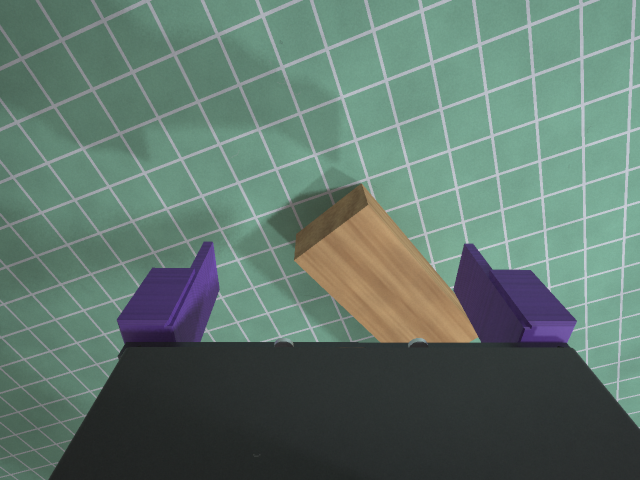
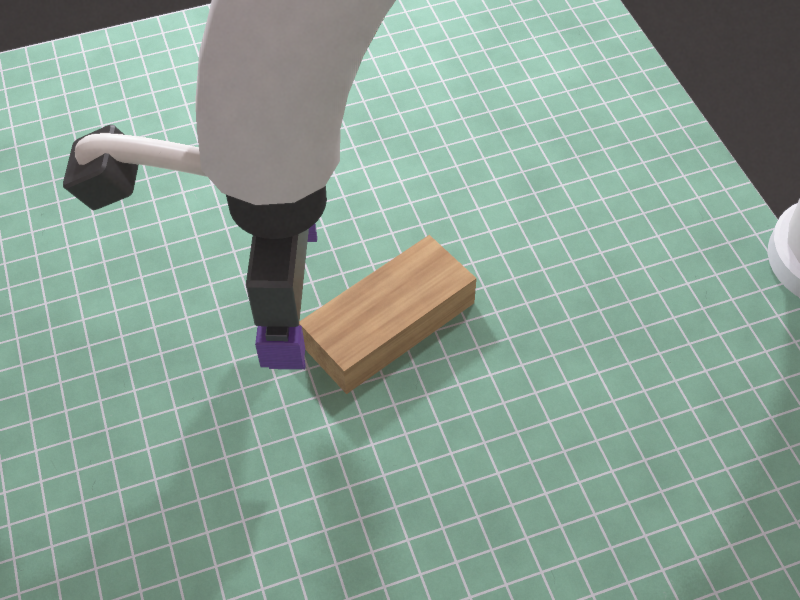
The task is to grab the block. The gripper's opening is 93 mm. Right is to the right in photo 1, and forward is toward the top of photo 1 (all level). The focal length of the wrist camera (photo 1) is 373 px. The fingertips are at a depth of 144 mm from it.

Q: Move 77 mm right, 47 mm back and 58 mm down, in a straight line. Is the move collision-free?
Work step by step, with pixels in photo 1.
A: Path of the gripper's tip: (338, 266) to (461, 278)
Height above the table: 81 mm to 23 mm
After 95 mm, a finger hits the block at (366, 261).
Answer: No

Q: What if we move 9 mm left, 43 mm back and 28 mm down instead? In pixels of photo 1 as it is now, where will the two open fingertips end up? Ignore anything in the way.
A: (223, 307) and (407, 308)

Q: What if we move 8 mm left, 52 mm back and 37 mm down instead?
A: (231, 309) and (403, 310)

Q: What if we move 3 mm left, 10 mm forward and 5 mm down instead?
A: (207, 235) and (449, 237)

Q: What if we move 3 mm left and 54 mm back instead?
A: (226, 366) and (430, 366)

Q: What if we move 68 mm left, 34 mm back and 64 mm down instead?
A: (130, 255) and (292, 256)

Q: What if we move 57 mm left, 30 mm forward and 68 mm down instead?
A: (126, 141) and (312, 143)

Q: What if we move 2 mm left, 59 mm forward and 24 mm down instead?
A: (203, 92) and (458, 95)

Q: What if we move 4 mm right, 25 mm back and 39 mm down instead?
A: (248, 265) and (431, 266)
